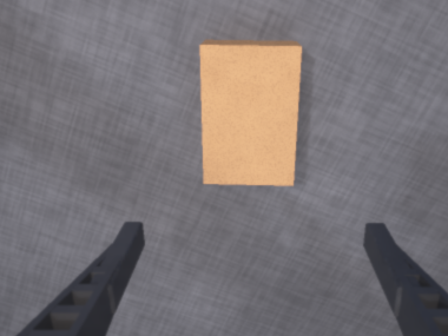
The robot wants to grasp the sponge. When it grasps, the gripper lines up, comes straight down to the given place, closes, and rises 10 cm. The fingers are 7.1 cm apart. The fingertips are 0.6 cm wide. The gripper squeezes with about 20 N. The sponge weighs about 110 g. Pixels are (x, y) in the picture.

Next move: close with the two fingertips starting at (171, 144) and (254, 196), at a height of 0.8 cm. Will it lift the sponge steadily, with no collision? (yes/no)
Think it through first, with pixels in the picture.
Way in: clear.
The fingers overlap it by 1.8 cm from their tips.
They meet a corner or a slope.
That's too steep for friction to hold.
Answer: no
